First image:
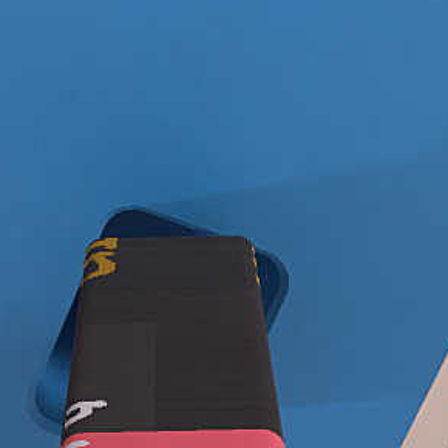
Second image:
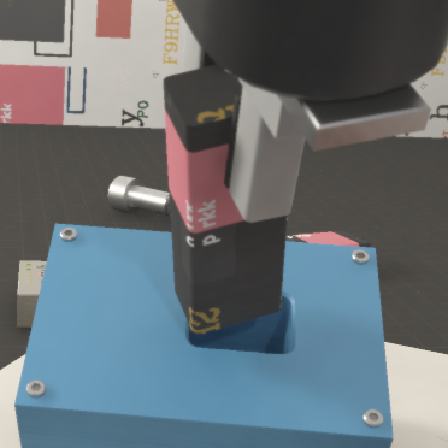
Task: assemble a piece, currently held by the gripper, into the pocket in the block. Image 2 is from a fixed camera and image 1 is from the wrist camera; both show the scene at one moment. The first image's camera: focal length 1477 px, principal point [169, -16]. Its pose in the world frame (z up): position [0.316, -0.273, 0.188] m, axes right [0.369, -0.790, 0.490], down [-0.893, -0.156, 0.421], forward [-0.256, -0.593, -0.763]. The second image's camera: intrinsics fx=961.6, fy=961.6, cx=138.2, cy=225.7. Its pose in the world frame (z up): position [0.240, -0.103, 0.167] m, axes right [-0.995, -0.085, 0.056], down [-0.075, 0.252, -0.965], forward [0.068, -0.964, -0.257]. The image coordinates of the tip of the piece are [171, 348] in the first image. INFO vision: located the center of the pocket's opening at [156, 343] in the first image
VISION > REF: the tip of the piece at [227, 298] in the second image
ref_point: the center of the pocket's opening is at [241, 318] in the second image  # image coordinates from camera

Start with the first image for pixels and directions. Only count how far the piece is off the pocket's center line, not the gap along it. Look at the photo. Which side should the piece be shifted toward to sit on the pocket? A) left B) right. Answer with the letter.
A

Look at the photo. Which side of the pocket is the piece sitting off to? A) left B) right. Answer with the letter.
B

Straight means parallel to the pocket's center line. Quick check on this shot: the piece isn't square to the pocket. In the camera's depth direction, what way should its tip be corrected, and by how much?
Toward the camera, 4°

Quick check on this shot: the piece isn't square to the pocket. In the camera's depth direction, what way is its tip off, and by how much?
Away from the camera, 4°

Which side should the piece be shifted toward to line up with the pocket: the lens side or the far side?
the far side

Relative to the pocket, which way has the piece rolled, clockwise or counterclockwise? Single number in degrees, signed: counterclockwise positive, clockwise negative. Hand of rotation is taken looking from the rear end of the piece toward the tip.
23

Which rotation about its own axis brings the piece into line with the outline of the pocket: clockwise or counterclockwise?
clockwise
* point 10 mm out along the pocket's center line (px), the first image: [156, 386]
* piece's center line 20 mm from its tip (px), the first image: [172, 433]
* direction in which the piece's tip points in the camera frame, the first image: [0.00, -0.21, 0.98]
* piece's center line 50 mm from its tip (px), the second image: [228, 183]
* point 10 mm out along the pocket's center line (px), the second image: [243, 298]
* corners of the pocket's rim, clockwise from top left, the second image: [192, 286], [292, 294], [292, 353], [187, 344]
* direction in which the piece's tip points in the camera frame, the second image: [0.06, 0.67, 0.74]
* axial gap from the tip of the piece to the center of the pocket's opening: 9.3 mm
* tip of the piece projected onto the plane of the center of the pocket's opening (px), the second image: [225, 317]
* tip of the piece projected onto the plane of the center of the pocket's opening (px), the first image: [171, 310]

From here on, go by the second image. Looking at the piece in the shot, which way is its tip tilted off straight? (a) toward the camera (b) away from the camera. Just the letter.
b

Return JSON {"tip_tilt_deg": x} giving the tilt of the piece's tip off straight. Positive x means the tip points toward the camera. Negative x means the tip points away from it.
{"tip_tilt_deg": -2}
